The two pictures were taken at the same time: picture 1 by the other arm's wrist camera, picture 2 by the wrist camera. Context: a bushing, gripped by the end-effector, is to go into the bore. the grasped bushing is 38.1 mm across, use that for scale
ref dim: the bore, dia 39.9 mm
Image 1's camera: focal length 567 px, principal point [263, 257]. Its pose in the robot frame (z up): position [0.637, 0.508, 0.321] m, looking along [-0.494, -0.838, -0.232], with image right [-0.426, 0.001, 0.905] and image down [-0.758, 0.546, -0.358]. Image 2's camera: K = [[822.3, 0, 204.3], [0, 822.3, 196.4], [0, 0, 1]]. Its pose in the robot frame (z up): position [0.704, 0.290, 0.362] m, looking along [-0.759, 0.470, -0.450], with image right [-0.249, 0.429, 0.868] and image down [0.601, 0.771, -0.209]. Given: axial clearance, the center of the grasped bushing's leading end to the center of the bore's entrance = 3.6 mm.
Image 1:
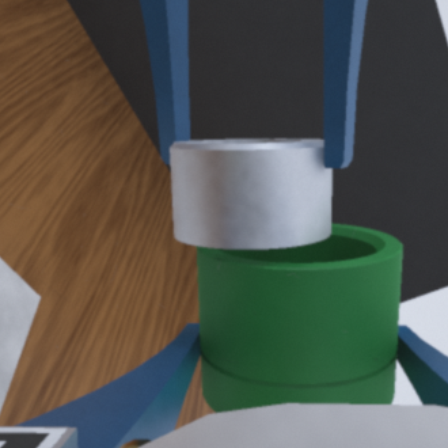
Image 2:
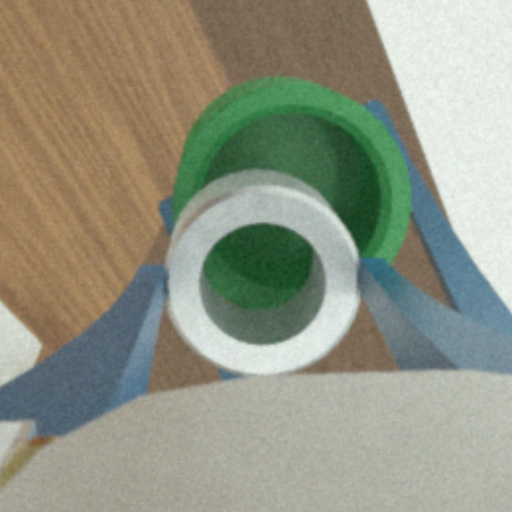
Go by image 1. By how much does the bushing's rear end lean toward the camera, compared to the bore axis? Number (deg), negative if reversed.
-1
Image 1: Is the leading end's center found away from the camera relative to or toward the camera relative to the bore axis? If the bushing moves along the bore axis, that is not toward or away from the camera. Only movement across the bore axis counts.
Toward
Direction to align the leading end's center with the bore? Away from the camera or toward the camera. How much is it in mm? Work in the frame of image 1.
Away, 6.4 mm
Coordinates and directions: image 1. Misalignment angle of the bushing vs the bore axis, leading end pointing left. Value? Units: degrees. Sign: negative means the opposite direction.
0
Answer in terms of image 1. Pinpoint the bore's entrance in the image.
[298, 241]
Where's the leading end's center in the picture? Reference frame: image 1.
[252, 232]
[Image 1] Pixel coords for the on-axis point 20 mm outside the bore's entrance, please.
[299, 162]
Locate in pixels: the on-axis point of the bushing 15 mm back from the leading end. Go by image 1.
[251, 170]
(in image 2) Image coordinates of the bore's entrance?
[291, 204]
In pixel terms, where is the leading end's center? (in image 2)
[257, 256]
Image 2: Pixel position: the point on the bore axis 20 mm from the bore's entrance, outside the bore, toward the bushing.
[301, 225]
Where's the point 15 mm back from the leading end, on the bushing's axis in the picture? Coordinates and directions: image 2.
[260, 275]
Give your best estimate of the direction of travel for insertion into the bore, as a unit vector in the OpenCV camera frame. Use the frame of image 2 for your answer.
[0.01, -0.19, 0.98]
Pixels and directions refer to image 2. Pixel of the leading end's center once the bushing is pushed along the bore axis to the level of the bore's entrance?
[256, 252]
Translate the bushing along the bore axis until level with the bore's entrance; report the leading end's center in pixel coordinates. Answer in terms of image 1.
[252, 246]
